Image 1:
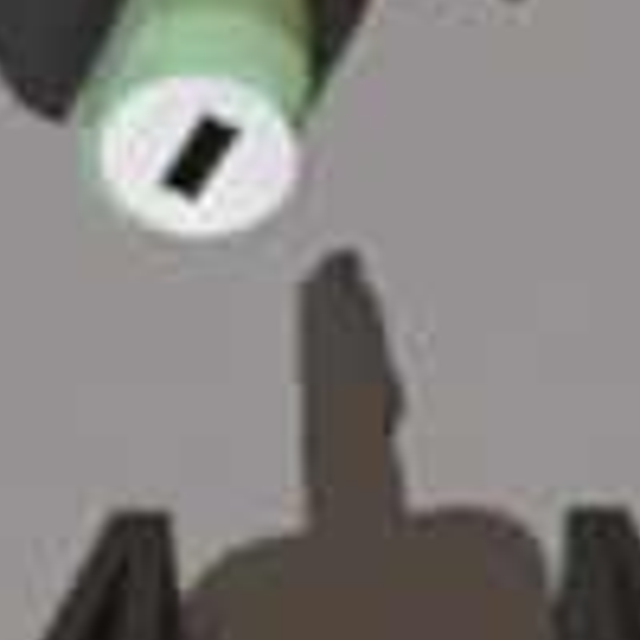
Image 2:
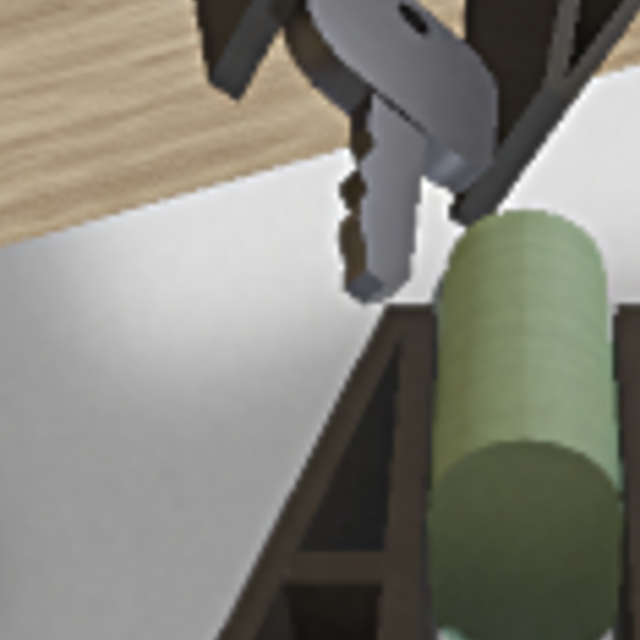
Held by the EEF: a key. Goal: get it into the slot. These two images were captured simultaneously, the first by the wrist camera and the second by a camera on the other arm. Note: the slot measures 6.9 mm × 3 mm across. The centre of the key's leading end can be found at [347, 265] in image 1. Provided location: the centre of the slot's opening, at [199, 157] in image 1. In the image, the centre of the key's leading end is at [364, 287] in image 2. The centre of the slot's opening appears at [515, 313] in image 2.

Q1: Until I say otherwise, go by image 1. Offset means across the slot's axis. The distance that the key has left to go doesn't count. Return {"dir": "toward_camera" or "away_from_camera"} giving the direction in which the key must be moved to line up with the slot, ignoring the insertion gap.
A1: {"dir": "toward_camera"}

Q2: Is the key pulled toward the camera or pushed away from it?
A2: pushed

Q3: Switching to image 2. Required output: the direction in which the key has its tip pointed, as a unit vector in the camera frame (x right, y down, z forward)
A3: [-0.01, 0.65, -0.76]

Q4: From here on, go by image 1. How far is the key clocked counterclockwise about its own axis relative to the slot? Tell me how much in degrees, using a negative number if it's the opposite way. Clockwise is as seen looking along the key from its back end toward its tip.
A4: -47

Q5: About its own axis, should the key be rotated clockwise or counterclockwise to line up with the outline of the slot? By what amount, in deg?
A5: 47 degrees counterclockwise

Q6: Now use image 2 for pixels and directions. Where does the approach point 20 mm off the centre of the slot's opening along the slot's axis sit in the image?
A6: [516, 173]

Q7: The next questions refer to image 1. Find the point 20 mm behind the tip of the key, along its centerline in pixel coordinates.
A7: [359, 483]

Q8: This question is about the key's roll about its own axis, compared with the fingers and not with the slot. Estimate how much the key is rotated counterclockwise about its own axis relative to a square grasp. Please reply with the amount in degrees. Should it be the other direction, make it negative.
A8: 11

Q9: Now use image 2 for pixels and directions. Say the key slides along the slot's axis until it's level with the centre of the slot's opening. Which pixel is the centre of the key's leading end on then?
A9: [360, 316]

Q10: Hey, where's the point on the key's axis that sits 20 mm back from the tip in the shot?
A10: [383, 152]

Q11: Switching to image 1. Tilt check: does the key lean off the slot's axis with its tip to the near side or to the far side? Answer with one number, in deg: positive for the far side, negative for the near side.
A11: 1

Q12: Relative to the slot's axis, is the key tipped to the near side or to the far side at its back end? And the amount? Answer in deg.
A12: 1 degree to the near side

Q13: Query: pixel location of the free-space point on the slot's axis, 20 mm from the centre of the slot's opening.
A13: [198, 373]

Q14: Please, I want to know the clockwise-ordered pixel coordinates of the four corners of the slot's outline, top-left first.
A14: [203, 109], [245, 129], [195, 204], [155, 185]

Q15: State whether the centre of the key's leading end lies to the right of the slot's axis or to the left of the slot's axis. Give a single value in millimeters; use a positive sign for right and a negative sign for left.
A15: 9.6

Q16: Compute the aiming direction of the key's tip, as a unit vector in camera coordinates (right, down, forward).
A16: [-0.05, -0.82, 0.58]

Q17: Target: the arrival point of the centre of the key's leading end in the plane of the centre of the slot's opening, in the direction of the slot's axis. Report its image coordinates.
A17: [345, 228]

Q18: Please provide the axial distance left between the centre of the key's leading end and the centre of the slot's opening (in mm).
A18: 3.7

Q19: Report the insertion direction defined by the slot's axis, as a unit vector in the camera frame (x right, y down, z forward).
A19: [-0.05, -0.82, 0.57]
